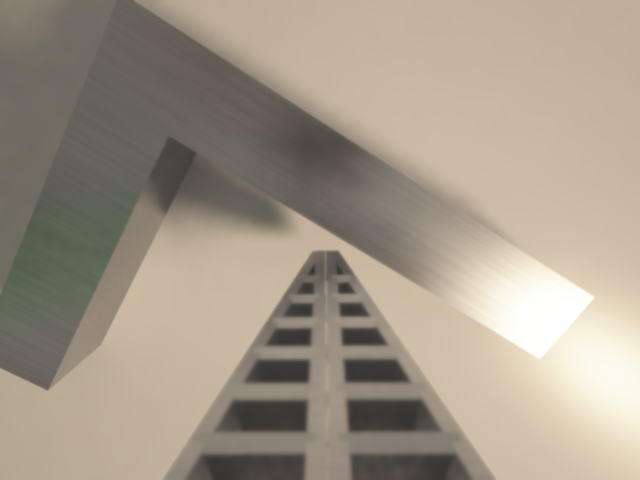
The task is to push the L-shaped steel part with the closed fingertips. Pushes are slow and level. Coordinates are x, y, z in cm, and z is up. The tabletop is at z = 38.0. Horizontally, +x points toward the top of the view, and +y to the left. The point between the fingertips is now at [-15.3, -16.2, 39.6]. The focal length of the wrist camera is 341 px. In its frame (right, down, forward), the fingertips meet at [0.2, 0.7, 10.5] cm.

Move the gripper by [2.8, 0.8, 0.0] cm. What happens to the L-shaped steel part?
It slides, and turns counterclockwise by about 10° (seen from above).

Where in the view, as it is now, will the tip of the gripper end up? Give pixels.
[298, 170]

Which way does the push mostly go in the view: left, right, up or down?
up

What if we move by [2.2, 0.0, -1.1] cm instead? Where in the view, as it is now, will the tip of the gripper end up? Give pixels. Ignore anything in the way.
[325, 186]

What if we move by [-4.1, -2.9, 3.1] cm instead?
[439, 457]
